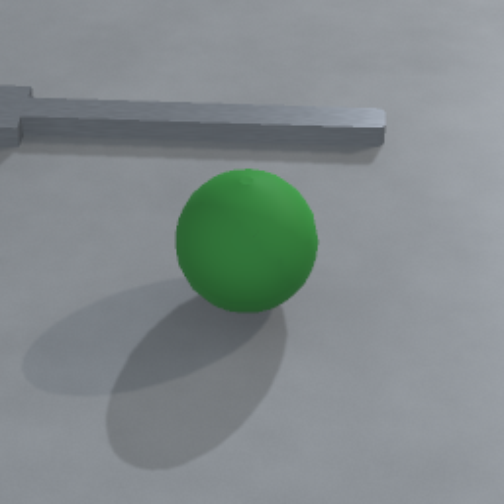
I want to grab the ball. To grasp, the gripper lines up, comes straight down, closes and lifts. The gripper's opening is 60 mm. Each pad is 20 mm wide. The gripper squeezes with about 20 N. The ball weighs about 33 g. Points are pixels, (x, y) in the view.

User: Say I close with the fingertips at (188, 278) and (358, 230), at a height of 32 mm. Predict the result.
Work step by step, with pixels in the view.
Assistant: Way in: clear.
The fingers overlap it by 12 mm from their tips.
They meet a corner or a slope.
That's too steep for friction to hold.
Answer: It slips out of the fingers as they lift.
